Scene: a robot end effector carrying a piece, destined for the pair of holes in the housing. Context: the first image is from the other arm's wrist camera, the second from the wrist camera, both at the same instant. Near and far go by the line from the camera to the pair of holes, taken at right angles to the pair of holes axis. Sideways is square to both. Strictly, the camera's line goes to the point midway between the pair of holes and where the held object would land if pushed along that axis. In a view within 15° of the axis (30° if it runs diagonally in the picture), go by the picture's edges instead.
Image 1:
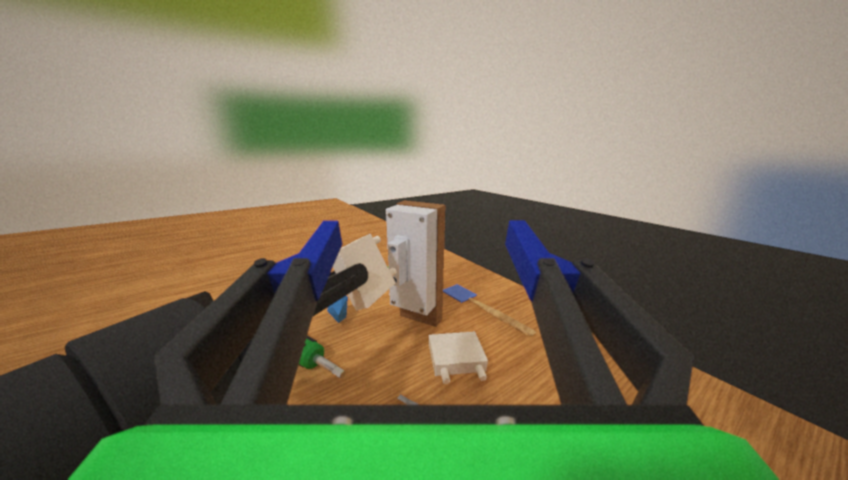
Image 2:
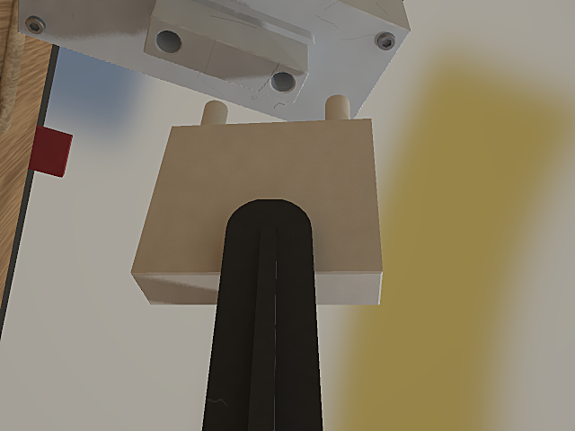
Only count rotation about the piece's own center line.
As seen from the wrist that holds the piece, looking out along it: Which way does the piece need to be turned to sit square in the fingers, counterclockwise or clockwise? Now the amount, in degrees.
Clockwise, 5 degrees
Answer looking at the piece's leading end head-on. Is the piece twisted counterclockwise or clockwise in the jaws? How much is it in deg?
Clockwise, 5 degrees
